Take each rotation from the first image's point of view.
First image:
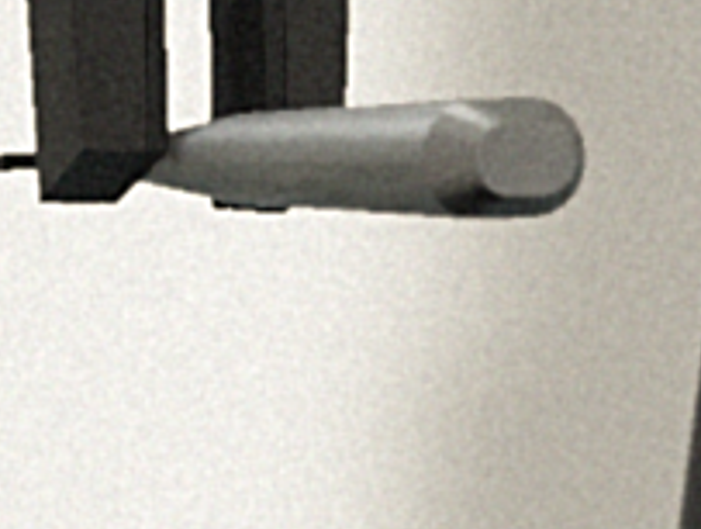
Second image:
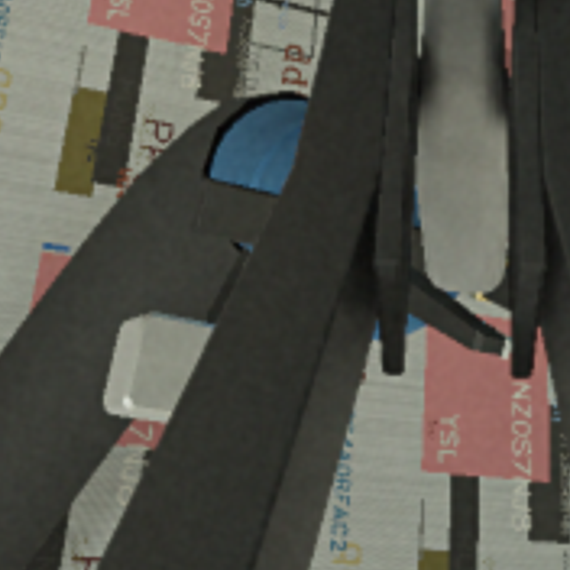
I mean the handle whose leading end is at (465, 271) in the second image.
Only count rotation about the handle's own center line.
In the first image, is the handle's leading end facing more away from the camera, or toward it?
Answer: toward
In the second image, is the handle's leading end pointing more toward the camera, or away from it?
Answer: away
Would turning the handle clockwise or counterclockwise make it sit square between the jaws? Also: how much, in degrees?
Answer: 4.9° clockwise
